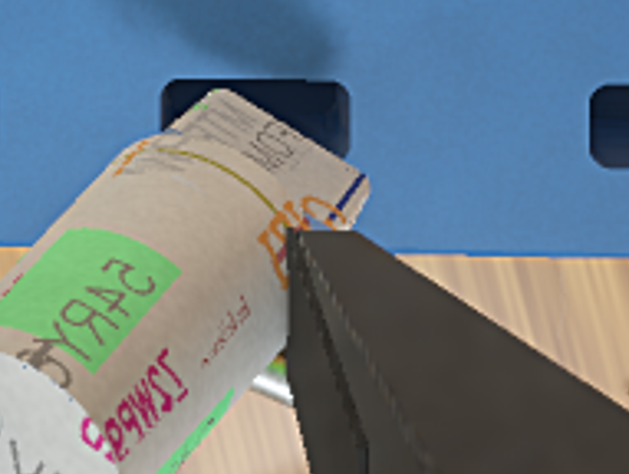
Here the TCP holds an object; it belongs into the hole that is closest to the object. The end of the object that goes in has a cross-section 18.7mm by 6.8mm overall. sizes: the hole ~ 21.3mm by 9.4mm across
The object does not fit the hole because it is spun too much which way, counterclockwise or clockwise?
clockwise
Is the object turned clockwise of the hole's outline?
Yes.
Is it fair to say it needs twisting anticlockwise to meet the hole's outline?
Yes
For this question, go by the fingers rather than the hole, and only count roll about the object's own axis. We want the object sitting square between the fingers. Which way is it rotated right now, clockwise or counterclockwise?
Right now it's rotated clockwise, by 25°.
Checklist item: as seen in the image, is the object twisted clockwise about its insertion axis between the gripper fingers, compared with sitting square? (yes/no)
Yes
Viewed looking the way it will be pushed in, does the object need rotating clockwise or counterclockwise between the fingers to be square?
counterclockwise
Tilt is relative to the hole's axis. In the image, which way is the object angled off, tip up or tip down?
Tip up
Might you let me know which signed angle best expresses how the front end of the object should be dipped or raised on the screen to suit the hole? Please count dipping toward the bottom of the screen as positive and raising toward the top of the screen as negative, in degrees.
+4°
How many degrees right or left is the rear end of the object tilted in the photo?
19° left.
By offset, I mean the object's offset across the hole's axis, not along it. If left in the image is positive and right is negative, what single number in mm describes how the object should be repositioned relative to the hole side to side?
+2.5 mm
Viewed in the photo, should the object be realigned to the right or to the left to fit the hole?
Left
